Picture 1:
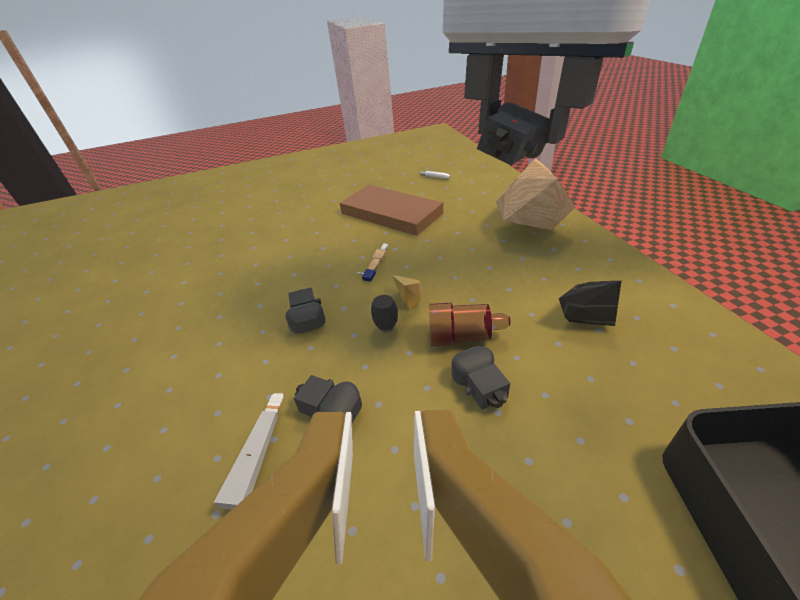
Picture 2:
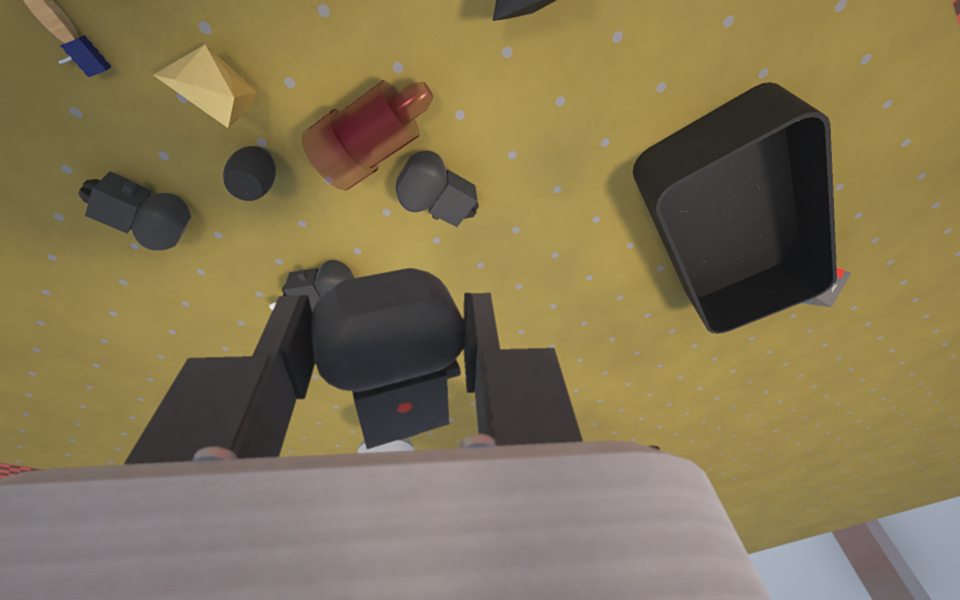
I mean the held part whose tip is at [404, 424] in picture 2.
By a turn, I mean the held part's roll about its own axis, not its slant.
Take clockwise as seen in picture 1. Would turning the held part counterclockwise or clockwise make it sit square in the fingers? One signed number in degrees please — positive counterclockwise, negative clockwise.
16
